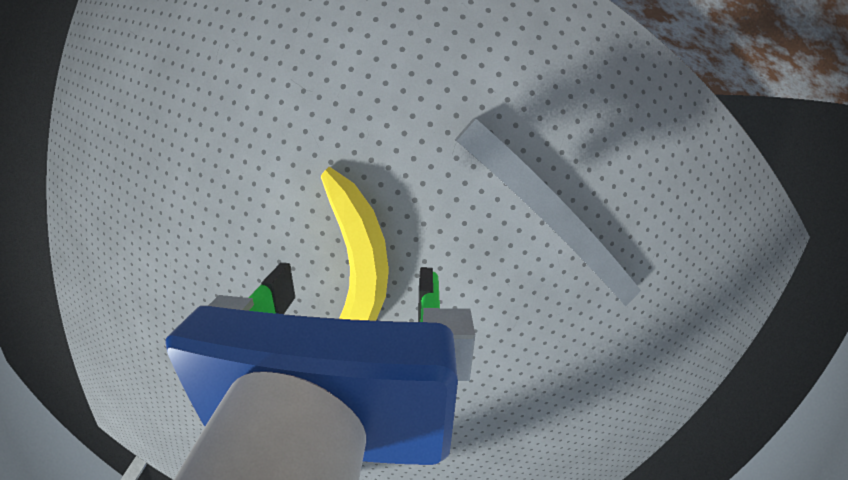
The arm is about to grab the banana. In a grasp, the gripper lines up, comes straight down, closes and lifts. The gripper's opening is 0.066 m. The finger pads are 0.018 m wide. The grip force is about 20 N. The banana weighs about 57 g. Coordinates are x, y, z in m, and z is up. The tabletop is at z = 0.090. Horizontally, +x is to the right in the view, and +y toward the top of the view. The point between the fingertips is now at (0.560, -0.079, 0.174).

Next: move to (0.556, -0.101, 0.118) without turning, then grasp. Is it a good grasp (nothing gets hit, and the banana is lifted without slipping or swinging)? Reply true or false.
false
